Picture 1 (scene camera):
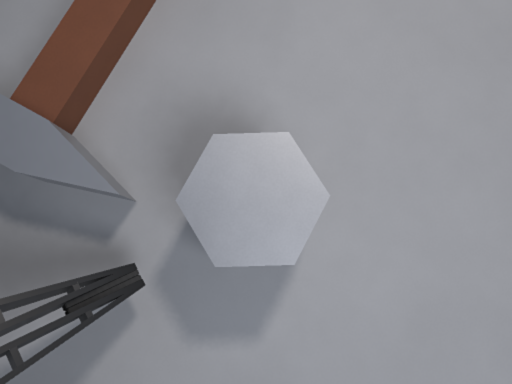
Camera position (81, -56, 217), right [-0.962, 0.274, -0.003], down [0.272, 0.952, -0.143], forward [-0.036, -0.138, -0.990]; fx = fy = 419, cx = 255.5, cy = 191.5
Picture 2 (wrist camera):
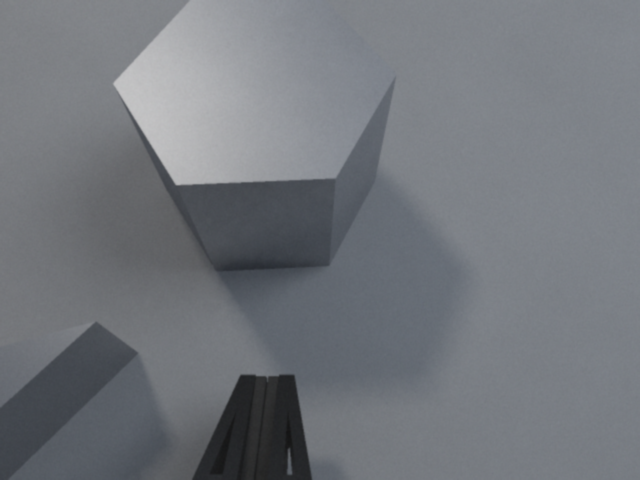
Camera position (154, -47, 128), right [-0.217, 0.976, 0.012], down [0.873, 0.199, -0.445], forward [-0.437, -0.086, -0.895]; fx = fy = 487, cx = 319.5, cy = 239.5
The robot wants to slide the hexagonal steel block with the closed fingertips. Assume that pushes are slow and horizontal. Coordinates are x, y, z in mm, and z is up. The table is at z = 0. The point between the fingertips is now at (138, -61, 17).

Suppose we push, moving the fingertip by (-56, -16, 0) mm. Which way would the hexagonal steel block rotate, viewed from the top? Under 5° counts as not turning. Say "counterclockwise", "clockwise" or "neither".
neither

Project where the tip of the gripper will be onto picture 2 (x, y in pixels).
(266, 168)

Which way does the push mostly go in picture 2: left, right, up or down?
up

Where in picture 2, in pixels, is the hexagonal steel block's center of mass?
(265, 140)

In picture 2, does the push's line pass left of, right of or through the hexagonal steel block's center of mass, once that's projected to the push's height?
Through it

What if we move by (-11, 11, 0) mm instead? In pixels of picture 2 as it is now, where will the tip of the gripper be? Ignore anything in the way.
(326, 348)

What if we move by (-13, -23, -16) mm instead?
(203, 330)

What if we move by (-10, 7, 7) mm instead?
(309, 341)

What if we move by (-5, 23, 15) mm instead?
(386, 376)
